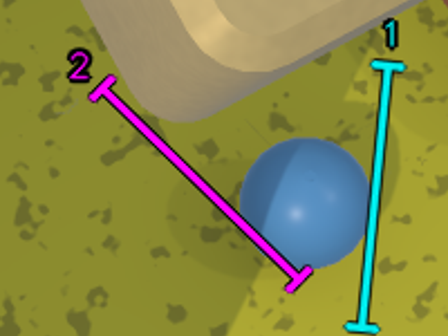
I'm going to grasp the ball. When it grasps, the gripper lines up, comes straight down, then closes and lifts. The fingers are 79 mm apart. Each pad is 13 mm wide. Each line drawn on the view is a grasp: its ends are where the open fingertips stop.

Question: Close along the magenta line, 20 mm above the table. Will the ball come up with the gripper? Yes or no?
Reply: No
